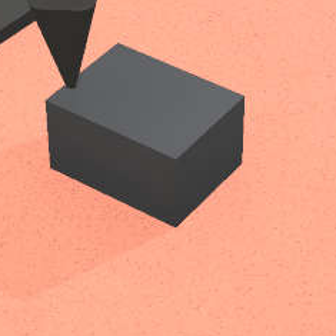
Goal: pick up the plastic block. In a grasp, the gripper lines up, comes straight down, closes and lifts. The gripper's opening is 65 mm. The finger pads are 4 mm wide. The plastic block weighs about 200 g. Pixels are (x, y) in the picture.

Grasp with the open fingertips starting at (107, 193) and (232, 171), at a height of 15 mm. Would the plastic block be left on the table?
Yes.
